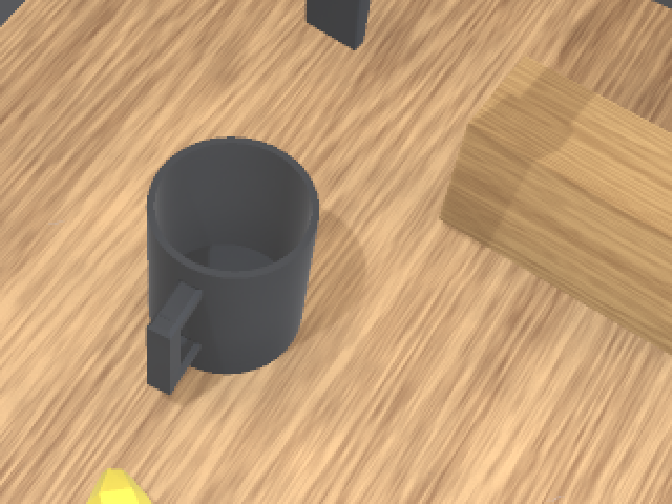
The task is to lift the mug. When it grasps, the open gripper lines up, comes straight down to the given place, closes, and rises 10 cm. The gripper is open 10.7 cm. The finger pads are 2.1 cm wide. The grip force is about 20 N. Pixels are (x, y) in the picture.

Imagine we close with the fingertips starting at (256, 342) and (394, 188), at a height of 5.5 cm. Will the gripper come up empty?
Yes.
